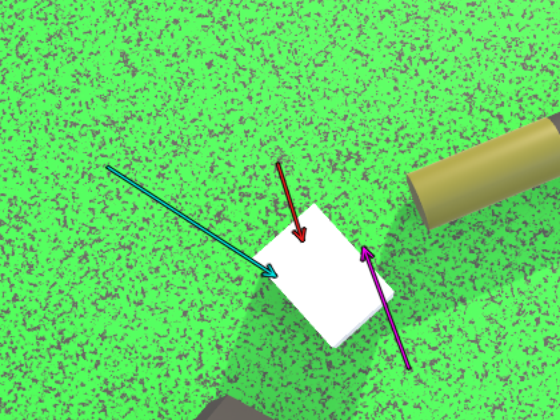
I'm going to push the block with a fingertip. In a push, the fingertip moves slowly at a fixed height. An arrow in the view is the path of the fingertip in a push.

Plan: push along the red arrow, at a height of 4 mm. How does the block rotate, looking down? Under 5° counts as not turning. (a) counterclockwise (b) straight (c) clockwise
b
